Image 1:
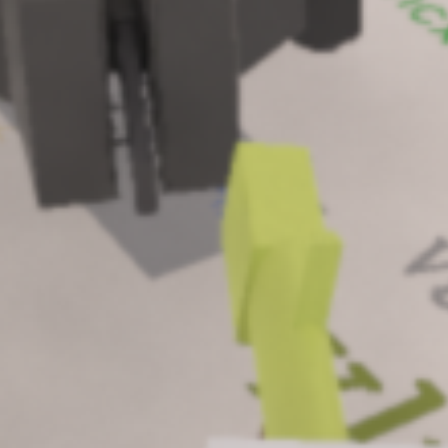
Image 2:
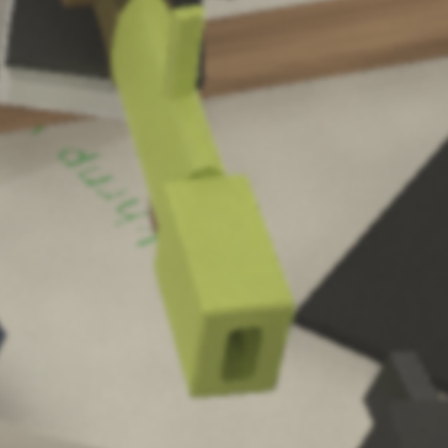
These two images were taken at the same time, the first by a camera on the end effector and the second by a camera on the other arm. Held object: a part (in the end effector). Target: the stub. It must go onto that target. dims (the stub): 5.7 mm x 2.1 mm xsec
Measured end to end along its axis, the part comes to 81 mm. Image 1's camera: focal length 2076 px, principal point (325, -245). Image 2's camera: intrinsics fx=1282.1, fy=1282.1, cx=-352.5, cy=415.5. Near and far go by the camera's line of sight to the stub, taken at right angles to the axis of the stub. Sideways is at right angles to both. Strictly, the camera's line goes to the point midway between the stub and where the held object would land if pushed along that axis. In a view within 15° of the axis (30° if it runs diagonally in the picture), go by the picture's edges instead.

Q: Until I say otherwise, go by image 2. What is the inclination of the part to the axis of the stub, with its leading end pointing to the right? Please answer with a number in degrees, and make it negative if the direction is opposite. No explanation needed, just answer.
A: -2
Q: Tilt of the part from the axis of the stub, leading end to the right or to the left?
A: left
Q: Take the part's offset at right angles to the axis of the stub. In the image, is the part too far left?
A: Yes
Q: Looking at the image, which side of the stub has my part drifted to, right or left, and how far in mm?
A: Left, 9 mm
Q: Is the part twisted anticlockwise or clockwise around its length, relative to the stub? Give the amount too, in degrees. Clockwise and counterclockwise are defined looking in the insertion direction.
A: clockwise, 11°
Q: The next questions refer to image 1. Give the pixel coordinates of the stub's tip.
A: (145, 189)
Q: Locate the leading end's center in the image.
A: (264, 189)
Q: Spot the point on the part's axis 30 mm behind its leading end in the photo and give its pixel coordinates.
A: (303, 423)
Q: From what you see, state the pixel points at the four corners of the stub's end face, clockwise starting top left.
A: (132, 165), (155, 162), (159, 213), (136, 216)
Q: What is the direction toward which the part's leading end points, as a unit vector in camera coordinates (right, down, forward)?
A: [-0.13, -0.41, 0.90]
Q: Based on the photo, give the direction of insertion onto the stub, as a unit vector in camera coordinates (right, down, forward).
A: [-0.16, -0.42, 0.89]
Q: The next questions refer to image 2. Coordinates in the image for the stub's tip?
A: (388, 377)
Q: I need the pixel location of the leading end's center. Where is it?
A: (241, 355)
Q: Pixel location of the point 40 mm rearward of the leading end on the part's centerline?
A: (143, 54)
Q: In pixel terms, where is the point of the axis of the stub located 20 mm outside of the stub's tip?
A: (305, 207)
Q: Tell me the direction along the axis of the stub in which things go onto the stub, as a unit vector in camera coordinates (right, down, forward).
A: [-0.03, 0.75, -0.66]
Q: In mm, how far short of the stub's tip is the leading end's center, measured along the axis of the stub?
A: 2 mm
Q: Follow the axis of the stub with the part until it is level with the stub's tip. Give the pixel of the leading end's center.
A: (249, 375)
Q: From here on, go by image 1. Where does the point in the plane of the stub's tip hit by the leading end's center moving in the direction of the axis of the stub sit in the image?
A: (261, 174)
